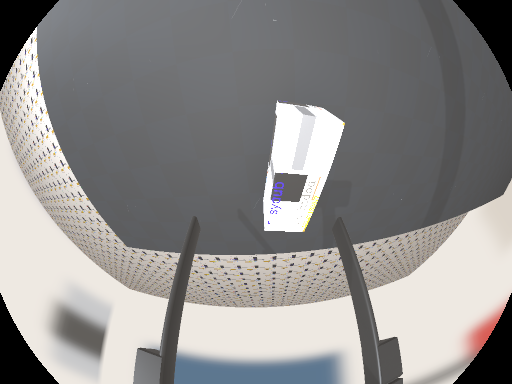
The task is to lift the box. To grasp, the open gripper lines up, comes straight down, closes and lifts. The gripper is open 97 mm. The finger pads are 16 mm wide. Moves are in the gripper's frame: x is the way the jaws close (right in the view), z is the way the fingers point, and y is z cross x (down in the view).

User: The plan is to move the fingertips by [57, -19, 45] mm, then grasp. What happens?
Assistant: A finger hits the box on the way in.
